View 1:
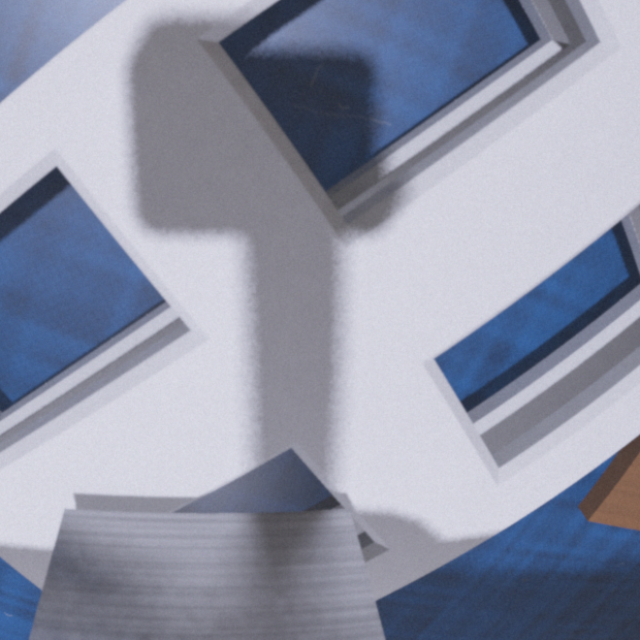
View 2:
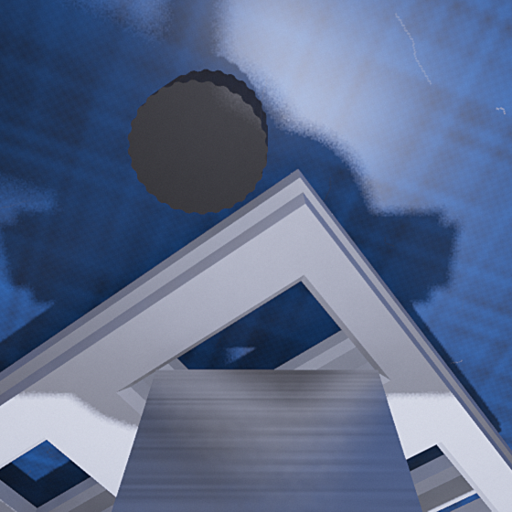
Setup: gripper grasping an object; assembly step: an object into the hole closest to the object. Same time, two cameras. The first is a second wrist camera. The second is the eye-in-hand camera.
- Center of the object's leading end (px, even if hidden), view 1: (207, 565)
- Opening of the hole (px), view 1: (224, 564)
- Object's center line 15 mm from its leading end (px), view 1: (207, 630)
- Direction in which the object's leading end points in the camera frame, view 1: [0.00, -0.32, 0.95]
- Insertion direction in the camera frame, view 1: [0.00, -0.32, 0.95]
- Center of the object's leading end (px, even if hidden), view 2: (266, 417)
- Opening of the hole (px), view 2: (252, 386)
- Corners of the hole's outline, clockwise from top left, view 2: (128, 393), (301, 285), (379, 378), (211, 471)
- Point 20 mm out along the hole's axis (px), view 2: (249, 471)
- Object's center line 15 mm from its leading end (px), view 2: (266, 484)
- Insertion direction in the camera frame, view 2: [0.00, -0.32, 0.95]
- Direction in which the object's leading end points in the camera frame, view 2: [0.00, -0.32, 0.95]
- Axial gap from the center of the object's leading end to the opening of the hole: 4 mm
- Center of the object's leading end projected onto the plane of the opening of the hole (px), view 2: (266, 401)
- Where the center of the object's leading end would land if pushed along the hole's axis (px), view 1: (207, 548)

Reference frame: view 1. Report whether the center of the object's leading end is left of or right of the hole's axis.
Left

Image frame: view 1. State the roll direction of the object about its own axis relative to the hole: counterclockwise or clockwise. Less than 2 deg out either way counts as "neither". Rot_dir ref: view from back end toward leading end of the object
Clockwise

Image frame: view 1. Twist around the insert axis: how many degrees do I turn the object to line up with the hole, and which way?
36.4°, counterclockwise

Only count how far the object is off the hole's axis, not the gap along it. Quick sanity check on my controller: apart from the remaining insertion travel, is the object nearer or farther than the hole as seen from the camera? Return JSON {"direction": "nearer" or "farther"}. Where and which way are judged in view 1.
{"direction": "nearer"}

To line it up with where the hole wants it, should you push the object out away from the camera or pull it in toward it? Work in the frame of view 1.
Push out

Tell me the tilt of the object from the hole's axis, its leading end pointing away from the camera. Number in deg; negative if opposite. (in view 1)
0.0
